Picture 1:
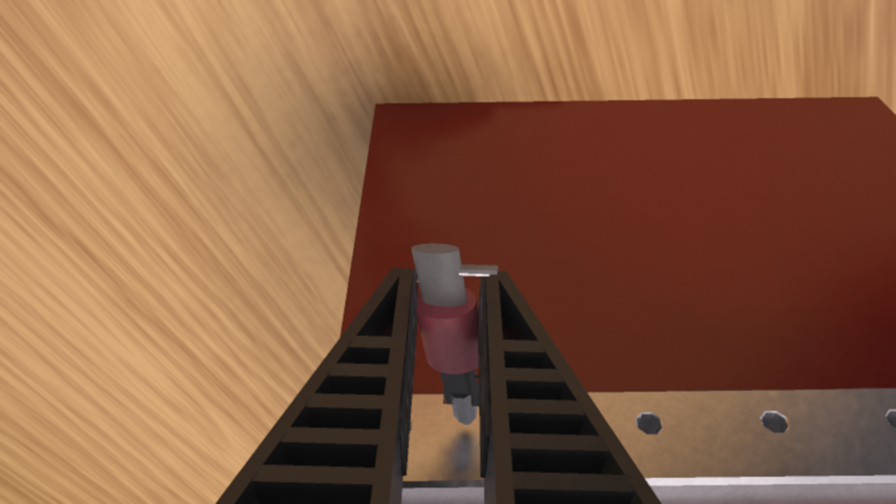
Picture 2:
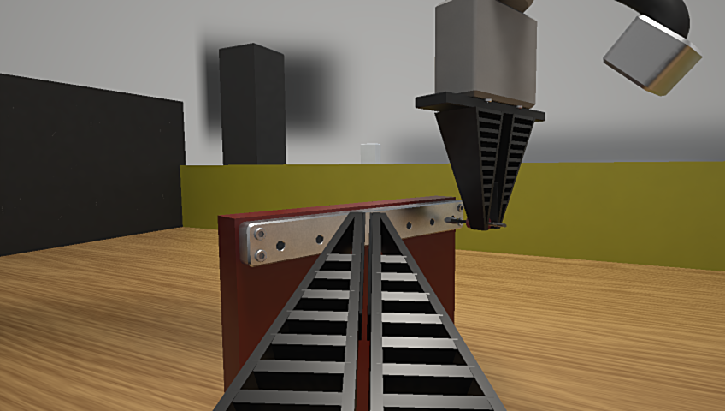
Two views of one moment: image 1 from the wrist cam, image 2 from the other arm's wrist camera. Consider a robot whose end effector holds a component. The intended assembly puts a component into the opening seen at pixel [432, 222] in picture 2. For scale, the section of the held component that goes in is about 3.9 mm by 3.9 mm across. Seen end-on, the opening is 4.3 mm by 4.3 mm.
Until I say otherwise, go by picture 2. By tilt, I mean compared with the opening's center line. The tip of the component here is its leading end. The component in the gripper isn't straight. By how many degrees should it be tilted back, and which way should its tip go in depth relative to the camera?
7°, tip away from the camera
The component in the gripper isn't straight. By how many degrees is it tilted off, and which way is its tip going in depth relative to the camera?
7°, tip toward the camera
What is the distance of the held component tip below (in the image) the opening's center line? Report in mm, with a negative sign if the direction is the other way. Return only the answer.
-2.2
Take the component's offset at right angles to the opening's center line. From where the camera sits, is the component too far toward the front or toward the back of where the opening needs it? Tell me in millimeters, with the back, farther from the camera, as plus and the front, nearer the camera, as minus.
+10.0 mm
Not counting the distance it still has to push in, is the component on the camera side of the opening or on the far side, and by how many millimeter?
On the far side, 10.0 mm.
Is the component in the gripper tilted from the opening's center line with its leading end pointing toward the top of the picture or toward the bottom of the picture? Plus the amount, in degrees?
down, 1°
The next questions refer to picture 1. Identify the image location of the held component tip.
(467, 420)
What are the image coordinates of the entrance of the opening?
(524, 424)
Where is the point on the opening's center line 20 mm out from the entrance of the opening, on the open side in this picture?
(531, 350)
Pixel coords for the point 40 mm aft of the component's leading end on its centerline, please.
(435, 251)
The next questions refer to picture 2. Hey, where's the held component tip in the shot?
(444, 219)
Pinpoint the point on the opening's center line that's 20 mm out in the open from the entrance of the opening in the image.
(458, 225)
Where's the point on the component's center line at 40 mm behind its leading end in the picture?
(503, 225)
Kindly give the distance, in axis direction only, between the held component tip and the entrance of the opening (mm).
2.1 mm
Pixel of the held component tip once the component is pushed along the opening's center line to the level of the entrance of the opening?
(442, 219)
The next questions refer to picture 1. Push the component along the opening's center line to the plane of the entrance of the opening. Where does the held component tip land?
(467, 427)
